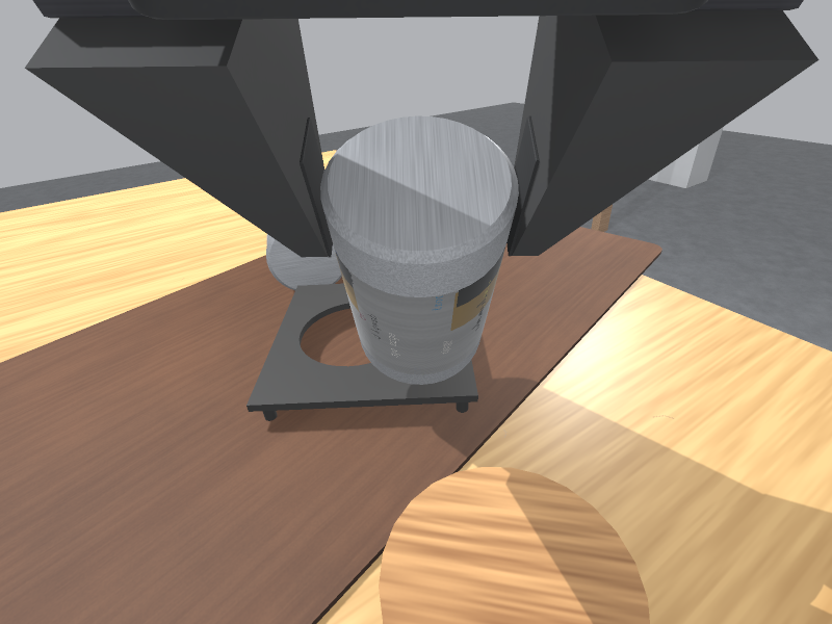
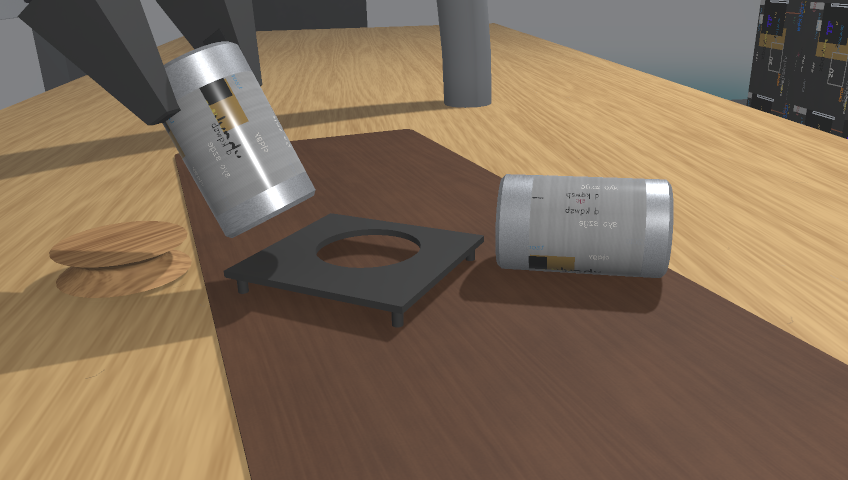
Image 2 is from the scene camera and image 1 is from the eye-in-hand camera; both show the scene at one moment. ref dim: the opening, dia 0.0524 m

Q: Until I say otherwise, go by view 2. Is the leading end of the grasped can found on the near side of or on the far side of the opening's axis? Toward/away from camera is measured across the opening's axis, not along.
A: near side
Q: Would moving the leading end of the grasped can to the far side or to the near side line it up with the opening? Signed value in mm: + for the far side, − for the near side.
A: 7
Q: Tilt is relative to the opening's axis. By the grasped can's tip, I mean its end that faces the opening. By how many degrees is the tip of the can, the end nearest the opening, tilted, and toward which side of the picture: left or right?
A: 23° to the right
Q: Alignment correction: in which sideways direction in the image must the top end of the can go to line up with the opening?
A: Right
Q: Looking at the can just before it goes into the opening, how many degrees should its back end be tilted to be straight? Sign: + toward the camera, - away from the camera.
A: +16°
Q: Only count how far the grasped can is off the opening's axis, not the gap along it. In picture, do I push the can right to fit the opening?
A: Yes
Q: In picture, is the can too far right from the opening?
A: No
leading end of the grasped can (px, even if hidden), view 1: (420, 328)
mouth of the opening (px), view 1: (355, 330)
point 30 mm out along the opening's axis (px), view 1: (346, 274)
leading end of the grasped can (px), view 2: (273, 216)
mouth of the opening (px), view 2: (368, 247)
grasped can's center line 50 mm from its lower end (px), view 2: (220, 120)
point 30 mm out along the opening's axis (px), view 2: (364, 189)
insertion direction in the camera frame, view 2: [0.03, 0.93, 0.36]
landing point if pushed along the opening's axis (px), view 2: (277, 259)
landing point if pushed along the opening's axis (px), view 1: (422, 372)
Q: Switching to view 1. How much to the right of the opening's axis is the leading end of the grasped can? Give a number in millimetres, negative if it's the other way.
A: 27
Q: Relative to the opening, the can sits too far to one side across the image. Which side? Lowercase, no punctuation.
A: right
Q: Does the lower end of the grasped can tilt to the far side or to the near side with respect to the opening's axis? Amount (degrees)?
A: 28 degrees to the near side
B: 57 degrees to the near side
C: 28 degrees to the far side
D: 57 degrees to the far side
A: C
